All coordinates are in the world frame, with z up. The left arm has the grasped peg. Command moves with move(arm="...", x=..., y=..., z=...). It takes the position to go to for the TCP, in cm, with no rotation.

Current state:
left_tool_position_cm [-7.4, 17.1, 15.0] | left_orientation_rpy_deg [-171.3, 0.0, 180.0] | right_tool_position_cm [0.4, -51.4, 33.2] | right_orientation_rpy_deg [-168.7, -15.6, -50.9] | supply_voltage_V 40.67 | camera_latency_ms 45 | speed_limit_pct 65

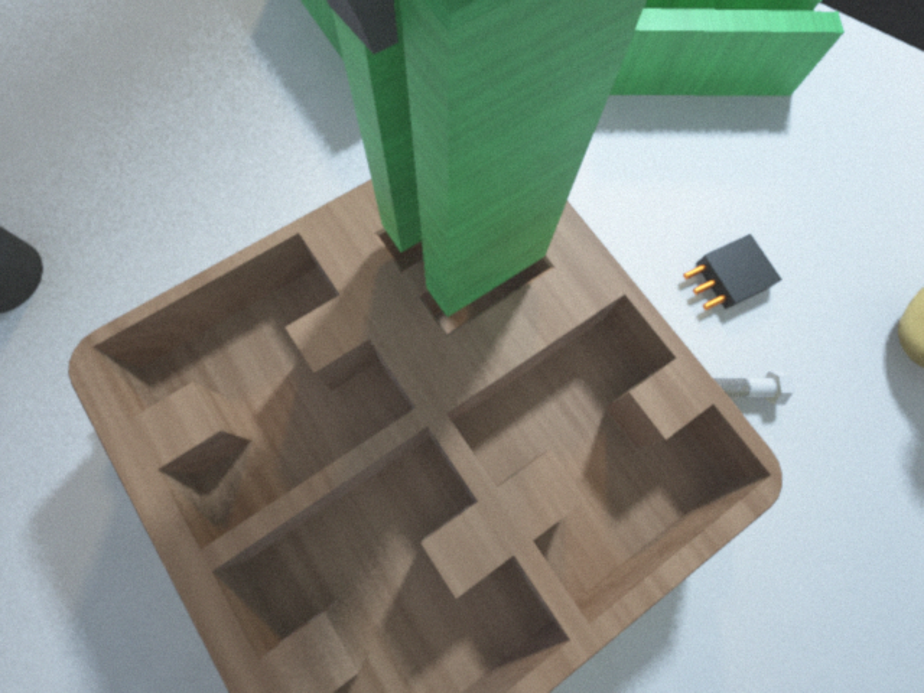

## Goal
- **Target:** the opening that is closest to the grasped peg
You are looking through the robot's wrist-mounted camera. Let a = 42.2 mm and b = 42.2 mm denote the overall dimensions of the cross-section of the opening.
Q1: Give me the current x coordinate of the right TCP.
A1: 0.4

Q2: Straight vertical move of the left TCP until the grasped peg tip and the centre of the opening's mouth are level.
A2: move(arm="left", x=-7.4, y=17.1, z=14.4)

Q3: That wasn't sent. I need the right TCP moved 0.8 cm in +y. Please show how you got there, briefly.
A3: Now at [0.4, -51.4, 33.2]
Move by [0.0, 0.8, 0.0]
x: 0.4 + 0.0 = 0.4
y: -51.4 + 0.8 = -50.6
z: 33.2 + 0.0 = 33.2
Final answer: move(arm="right", x=0.4, y=-50.6, z=33.2)
